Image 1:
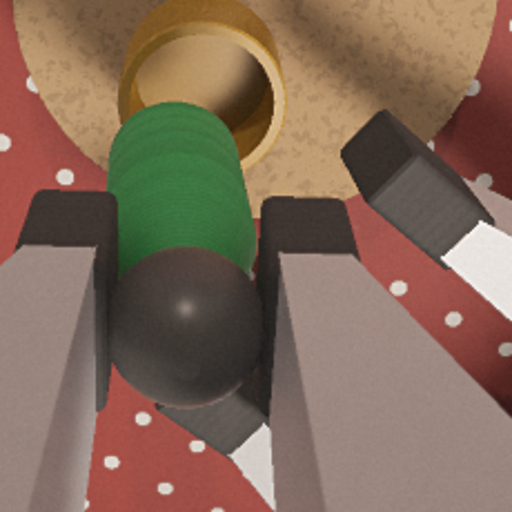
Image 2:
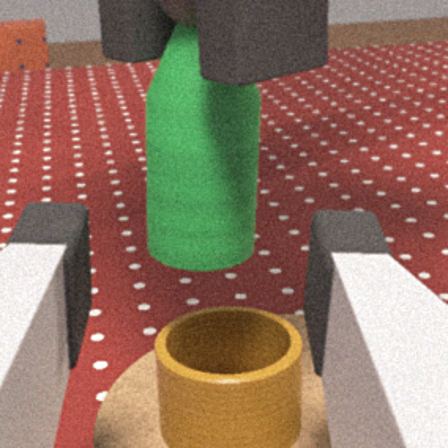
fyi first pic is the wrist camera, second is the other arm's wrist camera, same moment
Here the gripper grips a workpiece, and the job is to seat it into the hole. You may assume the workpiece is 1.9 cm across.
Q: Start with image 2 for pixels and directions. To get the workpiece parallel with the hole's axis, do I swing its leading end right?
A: Yes

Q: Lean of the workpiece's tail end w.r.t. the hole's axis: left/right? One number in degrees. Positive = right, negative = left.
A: +3

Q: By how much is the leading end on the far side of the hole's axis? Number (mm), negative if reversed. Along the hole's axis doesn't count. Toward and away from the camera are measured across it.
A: +1.5

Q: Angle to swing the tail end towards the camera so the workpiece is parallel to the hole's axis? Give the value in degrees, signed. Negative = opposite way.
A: -1
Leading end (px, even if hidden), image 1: (173, 162)
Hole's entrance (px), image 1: (201, 105)
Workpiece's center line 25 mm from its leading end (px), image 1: (178, 235)
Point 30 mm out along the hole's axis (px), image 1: (200, 180)
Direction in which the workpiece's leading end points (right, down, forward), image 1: [-0.03, -0.41, 0.91]
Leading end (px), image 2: (200, 248)
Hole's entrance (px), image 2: (228, 340)
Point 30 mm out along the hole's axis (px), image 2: (223, 188)
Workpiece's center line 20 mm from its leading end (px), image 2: (202, 142)
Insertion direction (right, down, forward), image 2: [0.04, 0.93, 0.37]
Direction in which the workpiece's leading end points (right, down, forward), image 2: [-0.01, 0.92, 0.40]
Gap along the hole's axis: 18.1 mm
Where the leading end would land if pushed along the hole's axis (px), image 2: (204, 336)
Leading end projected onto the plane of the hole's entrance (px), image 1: (176, 118)

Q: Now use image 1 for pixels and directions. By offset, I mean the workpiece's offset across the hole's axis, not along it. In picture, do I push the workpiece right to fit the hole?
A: Yes

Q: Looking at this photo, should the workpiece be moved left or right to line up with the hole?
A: It should be moved right.

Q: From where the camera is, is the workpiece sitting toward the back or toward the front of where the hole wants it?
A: back

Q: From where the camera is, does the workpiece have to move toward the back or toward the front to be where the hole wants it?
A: front
